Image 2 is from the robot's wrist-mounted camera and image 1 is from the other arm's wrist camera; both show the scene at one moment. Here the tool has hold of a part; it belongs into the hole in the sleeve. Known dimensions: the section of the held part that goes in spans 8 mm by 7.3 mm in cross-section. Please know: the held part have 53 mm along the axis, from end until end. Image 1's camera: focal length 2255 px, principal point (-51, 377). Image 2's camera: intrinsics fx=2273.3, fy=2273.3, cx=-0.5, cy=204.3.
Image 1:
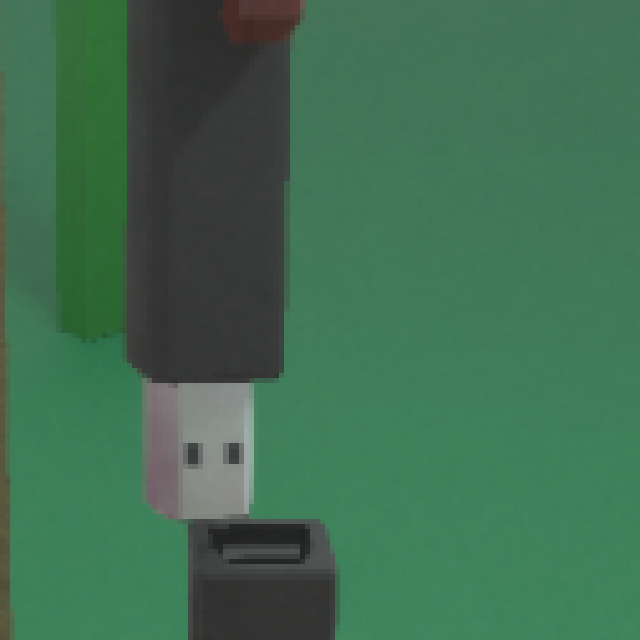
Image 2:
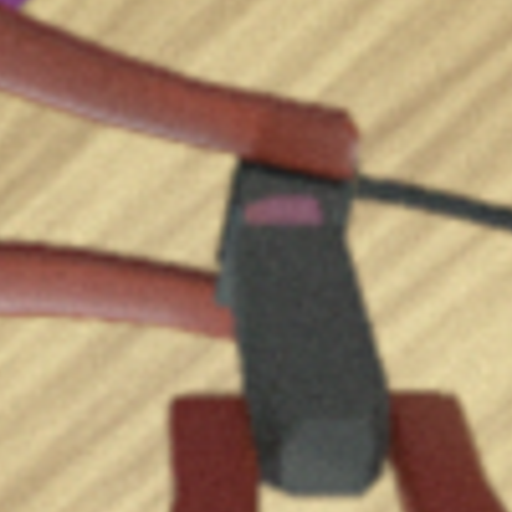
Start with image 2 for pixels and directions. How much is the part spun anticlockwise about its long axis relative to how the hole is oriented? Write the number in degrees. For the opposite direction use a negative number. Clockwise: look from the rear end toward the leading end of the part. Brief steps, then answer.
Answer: Across its leading end, its midline runs from (244, 232) to (314, 231)
Matched to the hole, that would run from (245, 226) to (313, 237)
So it's rolled about 11° anticlockwise
Answer: 11
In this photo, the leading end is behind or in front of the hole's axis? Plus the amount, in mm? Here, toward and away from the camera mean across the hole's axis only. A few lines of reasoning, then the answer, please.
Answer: Image 2: leading end at (279, 231), hole at (272, 267)
Image 1: leading end at (201, 510), hole at (261, 544)
Let g be the gap along the axis, d the offset away from image 2's camera, and s the offset to the right in image 2
s ≈ -0.3 mm
In image 2 it looks -3.8 mm out along the axis: 0.34 g + 0.94 d = -3.8
In image 1 it looks 2.6 mm out along the axis: 0.91 g + 0.01 d + 0.41 s = 2.6
Solving: g = 3.0 mm, d = -5.1 mm
Answer: in front, 5.1 mm
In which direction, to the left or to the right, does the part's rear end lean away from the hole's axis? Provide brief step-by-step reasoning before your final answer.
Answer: Leading end at (279, 231)
50 mm back along its center line: (323, 441)
If it were straight, that would be at (223, 417)
The difference has a component of 103.1 px to the right
At about 12.01 px/mm, that's 103.1 / 12.01 = 8.6 mm
Its rear end leans asin(8.6 / 50) = 10° that way, so its leading end points to the left
Answer: right
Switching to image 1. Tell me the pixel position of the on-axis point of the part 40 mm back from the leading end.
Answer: (207, 32)
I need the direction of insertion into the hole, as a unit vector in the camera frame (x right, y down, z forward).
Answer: [0.02, 0.94, 0.35]
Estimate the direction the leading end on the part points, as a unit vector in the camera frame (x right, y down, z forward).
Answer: [0.01, 0.98, 0.18]
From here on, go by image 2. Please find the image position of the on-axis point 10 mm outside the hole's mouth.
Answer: (262, 299)
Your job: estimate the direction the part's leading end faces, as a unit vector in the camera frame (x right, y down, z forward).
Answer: [0.04, -0.34, 0.94]
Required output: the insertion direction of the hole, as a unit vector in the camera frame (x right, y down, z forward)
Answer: [0.21, -0.30, 0.93]
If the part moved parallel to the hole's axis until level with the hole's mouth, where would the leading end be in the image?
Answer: (282, 222)
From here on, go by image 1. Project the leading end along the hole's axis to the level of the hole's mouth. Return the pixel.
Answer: (200, 543)
